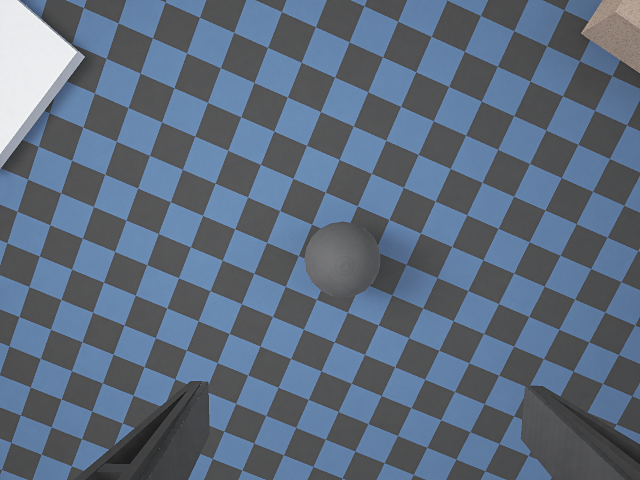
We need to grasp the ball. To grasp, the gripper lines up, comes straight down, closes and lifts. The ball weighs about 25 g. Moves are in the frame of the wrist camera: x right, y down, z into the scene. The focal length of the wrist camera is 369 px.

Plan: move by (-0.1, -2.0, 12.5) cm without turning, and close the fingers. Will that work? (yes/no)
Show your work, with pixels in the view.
Open fingertips: (273, 270) and (397, 271)
Their height above the table: 2.5 cm
Way in: clear.
The fingers overlap it by 1.8 cm from their tips.
Width at the pads: 4.1 cm
Once gripped, the pads press on it about 10° from head-on.
Weight: about 25 g
Center of mass: (342, 259), 0.6 cm horizontally from the middle of where it's gripped
The pads can hold that.
Answer: yes
